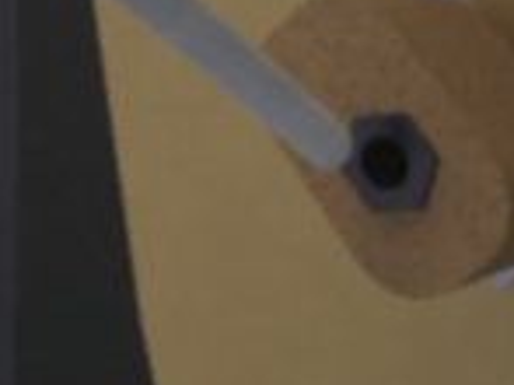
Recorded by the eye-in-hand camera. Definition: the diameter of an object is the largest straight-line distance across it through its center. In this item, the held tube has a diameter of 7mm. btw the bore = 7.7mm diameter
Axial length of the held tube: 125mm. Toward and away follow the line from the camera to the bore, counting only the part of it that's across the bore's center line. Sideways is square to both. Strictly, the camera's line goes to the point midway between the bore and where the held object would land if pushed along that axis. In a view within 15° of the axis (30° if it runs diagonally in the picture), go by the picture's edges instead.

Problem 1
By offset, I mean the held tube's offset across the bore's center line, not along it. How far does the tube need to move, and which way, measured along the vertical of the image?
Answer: 3.6 mm toward the bottom
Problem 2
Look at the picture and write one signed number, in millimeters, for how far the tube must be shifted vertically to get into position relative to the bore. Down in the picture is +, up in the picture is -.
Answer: +3.6 mm
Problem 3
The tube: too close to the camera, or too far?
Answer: Too far
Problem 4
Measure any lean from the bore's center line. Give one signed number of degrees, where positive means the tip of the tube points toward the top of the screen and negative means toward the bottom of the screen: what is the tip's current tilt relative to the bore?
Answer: -26.5
